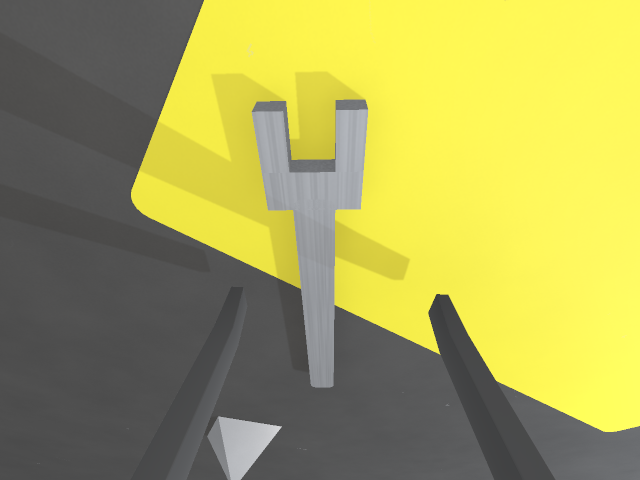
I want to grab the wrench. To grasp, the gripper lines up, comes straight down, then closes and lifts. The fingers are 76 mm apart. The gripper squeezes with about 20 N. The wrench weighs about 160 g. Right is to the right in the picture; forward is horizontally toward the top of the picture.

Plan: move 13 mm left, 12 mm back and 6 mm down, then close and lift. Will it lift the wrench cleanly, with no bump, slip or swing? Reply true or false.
true

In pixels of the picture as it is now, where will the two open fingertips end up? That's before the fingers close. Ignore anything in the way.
(223, 303) and (392, 309)

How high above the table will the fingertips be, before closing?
5 mm
